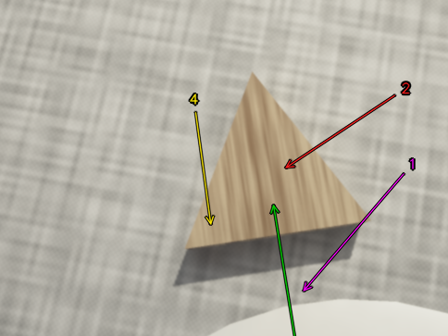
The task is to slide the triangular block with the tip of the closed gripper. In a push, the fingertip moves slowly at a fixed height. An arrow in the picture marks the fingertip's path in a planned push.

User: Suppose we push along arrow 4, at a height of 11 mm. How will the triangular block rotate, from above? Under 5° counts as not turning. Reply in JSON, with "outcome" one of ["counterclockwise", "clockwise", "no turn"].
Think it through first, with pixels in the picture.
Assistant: The push goes from [195, 112] to [210, 223].
In the picture, it goes mostly down.
The center of mass is at [268, 181].
The push's line passes left of the center of mass.
Pushing down, left of the center of mass, turns it counterclockwise.
Answer: {"outcome": "counterclockwise"}
